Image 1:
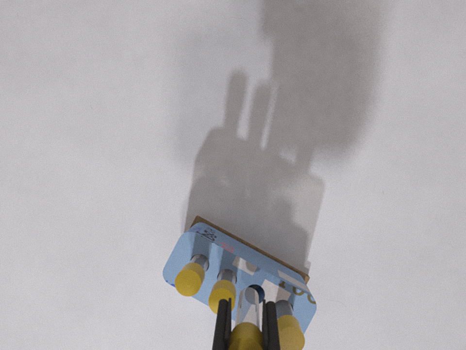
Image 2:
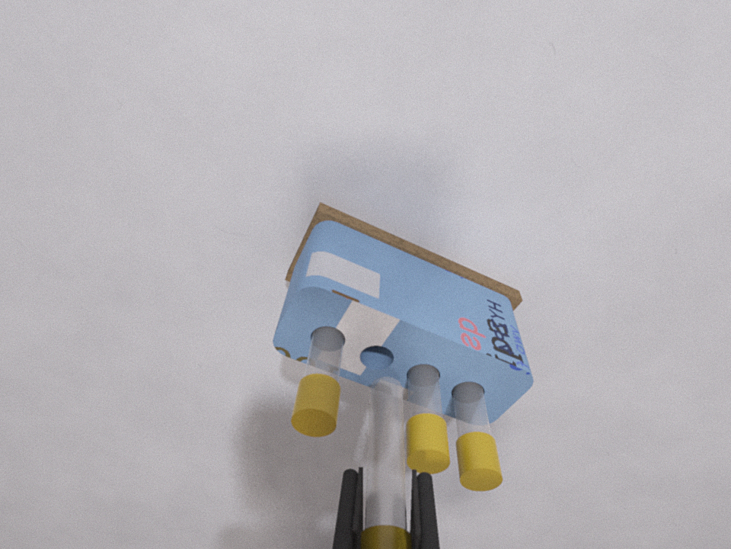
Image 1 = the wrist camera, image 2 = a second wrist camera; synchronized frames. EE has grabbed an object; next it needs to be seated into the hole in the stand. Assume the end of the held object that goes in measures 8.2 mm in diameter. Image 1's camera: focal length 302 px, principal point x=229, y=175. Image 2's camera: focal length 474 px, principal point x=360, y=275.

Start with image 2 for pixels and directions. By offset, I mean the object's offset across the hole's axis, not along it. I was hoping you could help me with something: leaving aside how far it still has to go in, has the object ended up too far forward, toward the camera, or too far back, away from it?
back
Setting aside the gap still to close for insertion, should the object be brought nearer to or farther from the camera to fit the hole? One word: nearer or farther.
nearer
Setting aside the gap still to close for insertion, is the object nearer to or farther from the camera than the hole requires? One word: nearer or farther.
farther
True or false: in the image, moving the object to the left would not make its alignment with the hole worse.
True
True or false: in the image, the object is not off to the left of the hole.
True
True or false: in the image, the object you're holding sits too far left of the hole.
False
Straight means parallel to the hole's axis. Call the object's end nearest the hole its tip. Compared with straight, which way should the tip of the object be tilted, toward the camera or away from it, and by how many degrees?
Away from the camera, 2°
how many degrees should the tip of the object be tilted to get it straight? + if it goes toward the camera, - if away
-2°
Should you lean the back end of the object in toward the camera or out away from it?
toward
